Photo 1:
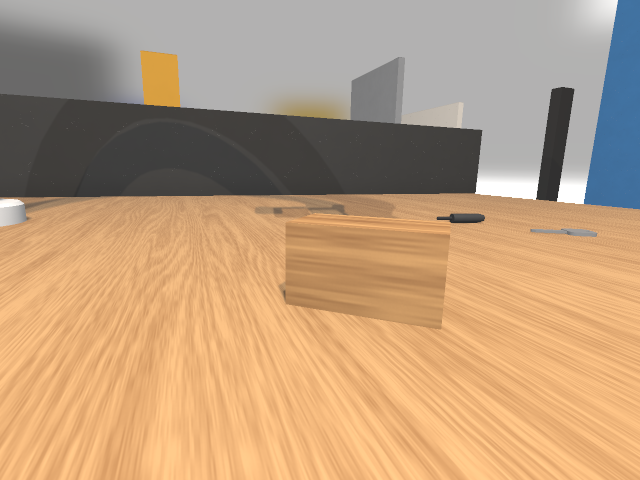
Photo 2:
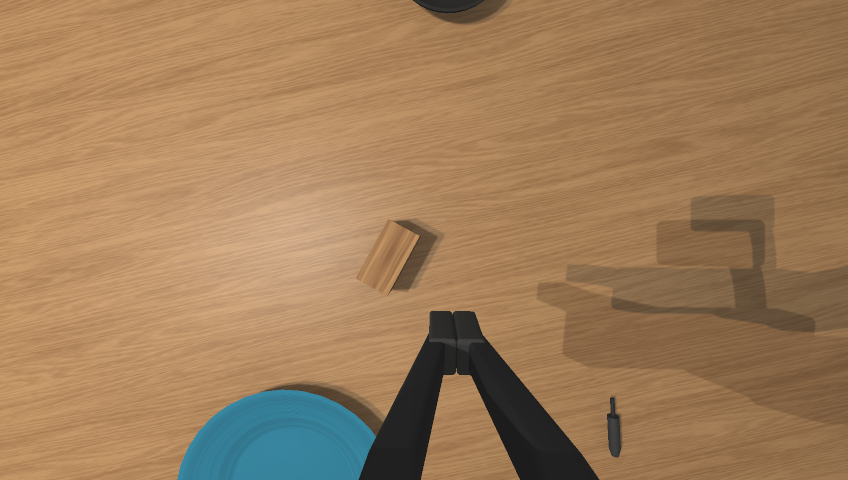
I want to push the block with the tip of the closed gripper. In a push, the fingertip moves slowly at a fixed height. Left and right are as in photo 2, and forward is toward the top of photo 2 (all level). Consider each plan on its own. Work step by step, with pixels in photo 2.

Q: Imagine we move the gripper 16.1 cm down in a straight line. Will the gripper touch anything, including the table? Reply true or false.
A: Path of the gripper's tip: (452, 325) to (442, 281)
Height above the table: 17.9 cm to 1.8 cm
Nothing is in the way.
Answer: false

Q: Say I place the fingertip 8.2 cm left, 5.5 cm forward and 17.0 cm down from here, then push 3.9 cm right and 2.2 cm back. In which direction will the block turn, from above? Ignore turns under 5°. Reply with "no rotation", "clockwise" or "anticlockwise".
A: Center of mass: (390, 256)
Path: (360, 225) to (399, 248)
Looking along the push, its line passes 1.1 cm left of the center of mass.
Pushing on the left turns it clockwise.
Answer: clockwise
